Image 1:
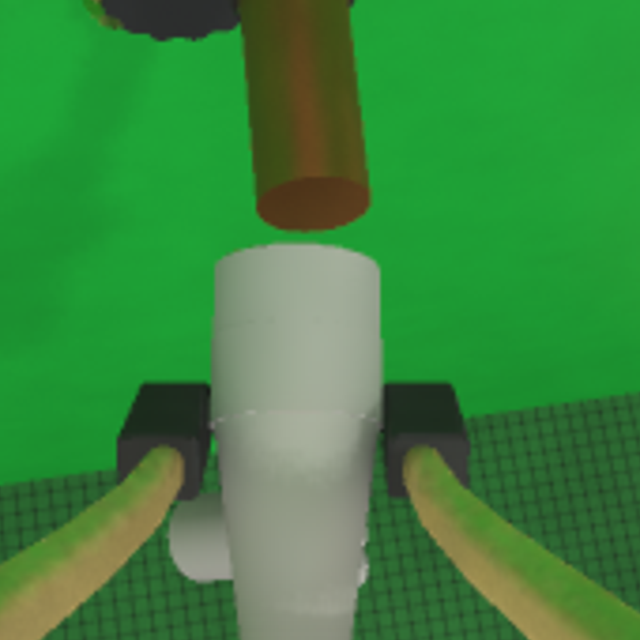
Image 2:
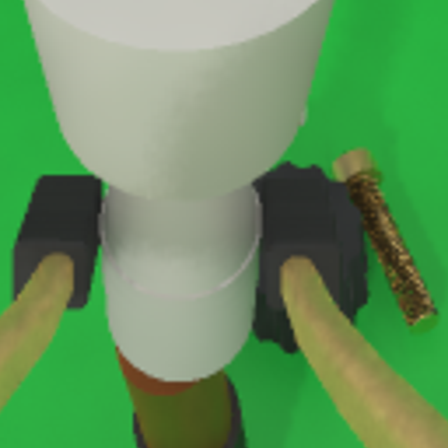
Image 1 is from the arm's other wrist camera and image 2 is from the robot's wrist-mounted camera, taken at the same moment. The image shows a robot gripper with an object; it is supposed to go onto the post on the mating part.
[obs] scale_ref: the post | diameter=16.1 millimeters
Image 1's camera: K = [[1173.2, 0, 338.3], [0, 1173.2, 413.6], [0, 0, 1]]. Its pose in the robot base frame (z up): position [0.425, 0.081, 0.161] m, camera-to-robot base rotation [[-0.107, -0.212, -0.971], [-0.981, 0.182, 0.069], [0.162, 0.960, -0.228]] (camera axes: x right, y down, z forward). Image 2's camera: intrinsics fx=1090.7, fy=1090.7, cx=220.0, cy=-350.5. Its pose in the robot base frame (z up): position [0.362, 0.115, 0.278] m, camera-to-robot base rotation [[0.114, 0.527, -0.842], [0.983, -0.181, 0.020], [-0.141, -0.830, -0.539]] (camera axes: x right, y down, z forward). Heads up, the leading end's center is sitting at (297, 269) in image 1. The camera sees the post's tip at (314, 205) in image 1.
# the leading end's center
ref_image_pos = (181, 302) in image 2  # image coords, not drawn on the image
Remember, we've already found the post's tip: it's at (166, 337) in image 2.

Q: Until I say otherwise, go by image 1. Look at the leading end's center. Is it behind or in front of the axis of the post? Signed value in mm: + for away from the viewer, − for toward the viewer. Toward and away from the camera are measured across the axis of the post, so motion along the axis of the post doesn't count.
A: +1.4
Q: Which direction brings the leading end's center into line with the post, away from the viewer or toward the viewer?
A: toward
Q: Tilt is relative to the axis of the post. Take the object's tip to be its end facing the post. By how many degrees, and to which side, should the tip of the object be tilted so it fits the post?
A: 5° to the left
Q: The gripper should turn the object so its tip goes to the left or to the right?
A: So the tip goes to the left.
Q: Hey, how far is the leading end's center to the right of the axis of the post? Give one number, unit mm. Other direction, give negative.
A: -3.2
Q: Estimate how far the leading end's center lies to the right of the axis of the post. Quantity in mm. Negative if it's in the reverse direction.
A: -3.2
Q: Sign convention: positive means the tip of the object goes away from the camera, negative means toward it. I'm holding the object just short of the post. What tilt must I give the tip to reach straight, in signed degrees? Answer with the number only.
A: 7
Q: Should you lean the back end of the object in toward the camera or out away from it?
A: toward
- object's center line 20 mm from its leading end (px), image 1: (296, 411)
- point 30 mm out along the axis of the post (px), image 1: (334, 409)
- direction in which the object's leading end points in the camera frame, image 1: [0.00, -0.98, 0.19]
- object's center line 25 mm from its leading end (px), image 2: (180, 205)
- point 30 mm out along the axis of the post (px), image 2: (144, 251)
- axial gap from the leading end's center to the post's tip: 8.7 mm
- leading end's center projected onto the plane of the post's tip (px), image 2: (186, 326)
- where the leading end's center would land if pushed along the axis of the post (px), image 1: (291, 212)
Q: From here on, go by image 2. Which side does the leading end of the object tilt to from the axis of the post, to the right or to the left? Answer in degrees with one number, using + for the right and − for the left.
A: -7
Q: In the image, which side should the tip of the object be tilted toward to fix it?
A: Right
